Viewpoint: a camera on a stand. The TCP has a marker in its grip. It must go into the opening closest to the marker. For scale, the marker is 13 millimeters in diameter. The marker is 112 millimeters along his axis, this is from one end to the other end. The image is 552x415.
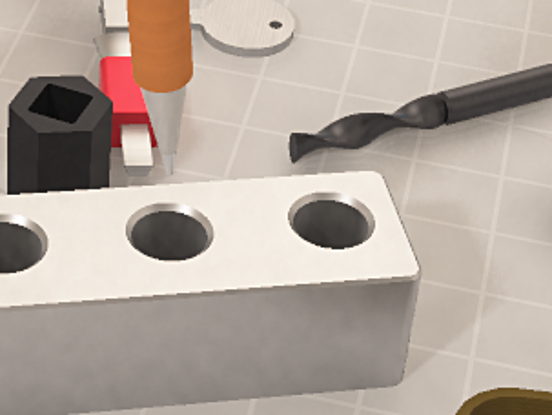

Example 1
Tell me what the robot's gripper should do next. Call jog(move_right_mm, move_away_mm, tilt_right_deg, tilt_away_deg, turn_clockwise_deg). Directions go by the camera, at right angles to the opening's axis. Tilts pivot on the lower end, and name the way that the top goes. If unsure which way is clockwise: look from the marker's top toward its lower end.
jog(0.9, 8.1, 6, 4, 0)

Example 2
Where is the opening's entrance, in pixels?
(169, 231)

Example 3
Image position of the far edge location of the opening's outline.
(171, 206)

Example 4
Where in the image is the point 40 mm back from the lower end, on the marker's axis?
(160, 35)

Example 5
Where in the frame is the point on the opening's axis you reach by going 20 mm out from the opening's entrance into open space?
(174, 165)

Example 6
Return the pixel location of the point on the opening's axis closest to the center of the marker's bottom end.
(175, 151)

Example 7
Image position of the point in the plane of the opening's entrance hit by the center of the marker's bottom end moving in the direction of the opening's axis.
(164, 254)

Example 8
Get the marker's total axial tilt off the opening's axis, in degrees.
7°
